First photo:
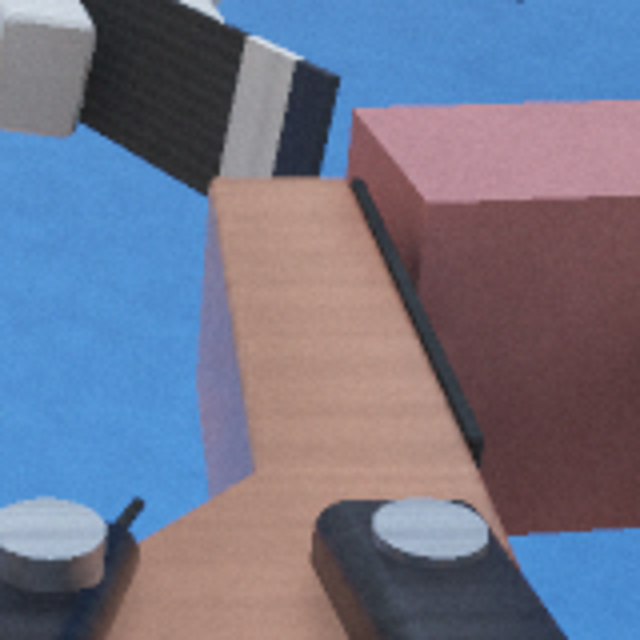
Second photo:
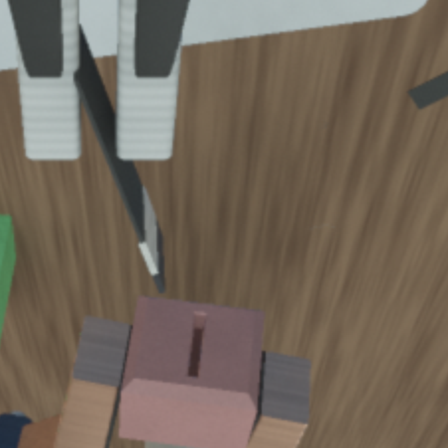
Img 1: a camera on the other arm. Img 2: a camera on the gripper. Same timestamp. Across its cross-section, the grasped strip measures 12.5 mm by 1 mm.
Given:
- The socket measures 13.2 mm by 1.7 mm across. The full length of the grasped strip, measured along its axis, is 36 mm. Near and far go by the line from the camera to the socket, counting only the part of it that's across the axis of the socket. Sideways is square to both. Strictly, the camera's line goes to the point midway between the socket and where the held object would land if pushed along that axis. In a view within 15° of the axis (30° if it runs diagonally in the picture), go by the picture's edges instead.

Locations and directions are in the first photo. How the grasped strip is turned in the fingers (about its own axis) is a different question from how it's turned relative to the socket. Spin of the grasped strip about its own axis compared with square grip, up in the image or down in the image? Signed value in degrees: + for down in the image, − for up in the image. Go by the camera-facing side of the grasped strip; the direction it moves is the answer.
1
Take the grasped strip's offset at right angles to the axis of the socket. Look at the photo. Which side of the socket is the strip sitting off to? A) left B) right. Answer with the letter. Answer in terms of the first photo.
A
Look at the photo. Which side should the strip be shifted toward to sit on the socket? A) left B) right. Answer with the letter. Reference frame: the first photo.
B
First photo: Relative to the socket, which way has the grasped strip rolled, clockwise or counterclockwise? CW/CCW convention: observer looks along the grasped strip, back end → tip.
counterclockwise
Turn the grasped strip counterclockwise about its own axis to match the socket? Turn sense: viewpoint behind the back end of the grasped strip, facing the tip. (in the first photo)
no
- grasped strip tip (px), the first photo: [316, 164]
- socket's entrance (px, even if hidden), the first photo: [504, 252]
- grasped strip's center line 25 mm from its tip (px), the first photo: [126, 62]
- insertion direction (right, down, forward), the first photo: [0.16, 0.45, -0.88]
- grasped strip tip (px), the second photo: [161, 263]
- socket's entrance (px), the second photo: [196, 343]
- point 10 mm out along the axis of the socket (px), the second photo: [203, 304]
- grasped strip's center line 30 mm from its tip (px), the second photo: [93, 92]
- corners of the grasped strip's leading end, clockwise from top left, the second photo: [157, 237], [163, 235], [165, 292], [159, 293]
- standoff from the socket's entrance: 17.2 mm
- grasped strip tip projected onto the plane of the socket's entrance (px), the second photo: [154, 334]
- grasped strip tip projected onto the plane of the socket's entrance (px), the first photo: [391, 269]
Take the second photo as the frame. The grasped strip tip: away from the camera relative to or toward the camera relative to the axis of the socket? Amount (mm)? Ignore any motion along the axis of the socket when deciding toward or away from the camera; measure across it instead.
away, 0.9 mm
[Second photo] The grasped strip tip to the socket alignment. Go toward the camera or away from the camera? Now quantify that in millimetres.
toward, 0.9 mm
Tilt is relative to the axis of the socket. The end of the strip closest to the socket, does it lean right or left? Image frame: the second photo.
It leans right.
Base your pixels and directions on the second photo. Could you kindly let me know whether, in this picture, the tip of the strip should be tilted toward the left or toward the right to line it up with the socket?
The tip should be tilted toward the left.
